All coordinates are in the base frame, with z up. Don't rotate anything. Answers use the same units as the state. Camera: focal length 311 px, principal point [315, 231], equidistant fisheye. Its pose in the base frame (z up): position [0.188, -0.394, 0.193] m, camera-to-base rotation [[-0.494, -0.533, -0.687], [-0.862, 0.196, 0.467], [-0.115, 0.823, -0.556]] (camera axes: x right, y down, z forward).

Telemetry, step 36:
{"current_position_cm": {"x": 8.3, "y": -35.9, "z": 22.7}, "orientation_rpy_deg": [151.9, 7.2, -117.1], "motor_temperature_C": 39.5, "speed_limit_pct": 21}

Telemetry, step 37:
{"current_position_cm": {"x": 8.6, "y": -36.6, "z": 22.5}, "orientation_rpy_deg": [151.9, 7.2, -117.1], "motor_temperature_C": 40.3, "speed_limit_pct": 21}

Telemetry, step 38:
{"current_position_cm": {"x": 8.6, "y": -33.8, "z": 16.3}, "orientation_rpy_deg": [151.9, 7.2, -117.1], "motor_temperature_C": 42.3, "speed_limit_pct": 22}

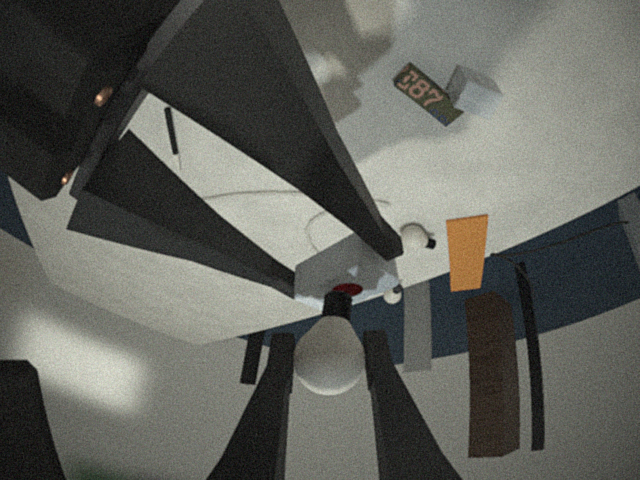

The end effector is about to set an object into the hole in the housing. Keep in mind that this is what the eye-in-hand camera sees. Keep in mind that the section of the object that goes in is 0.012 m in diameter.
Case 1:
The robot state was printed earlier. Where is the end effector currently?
{"x": 8.6, "y": -33.8, "z": 16.3}
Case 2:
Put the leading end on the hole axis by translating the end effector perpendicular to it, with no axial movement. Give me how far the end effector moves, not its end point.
{"x": -0.4, "y": -0.2, "z": 0.0}
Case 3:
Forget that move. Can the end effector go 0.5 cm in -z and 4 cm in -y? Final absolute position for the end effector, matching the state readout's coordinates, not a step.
{"x": 8.6, "y": -37.8, "z": 15.8}
